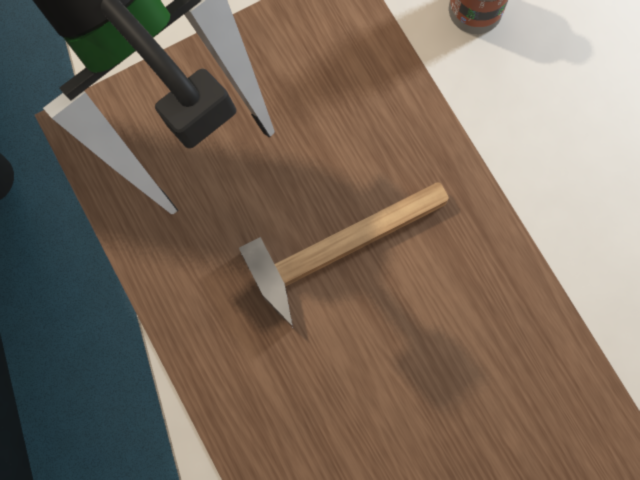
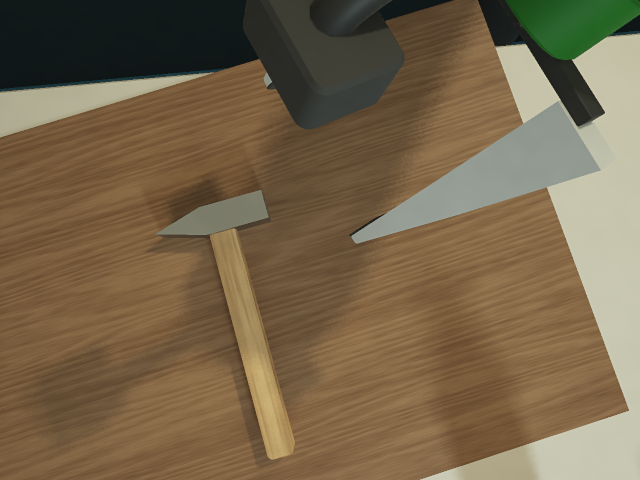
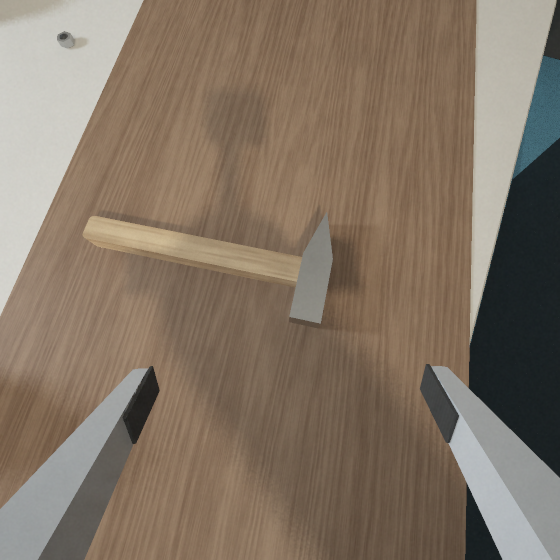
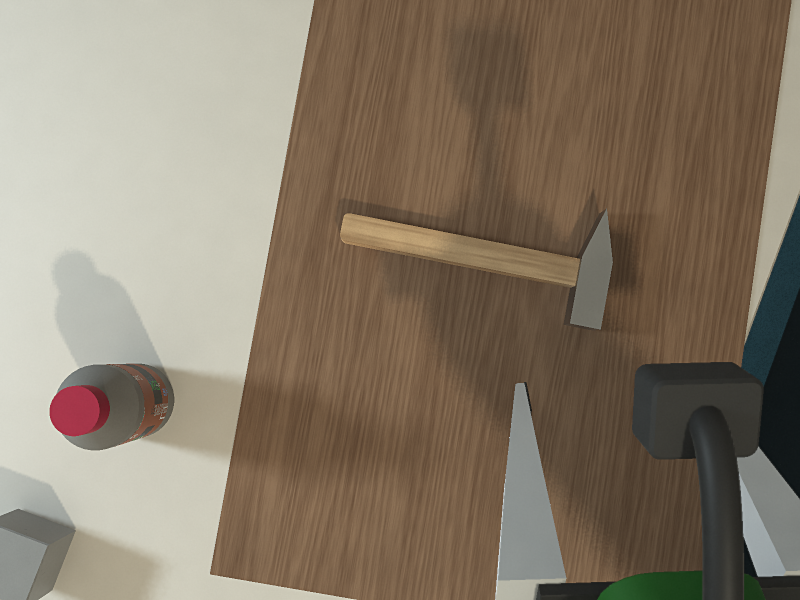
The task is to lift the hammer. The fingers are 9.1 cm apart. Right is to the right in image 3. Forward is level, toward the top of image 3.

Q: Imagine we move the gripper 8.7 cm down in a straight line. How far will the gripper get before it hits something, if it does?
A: All the way
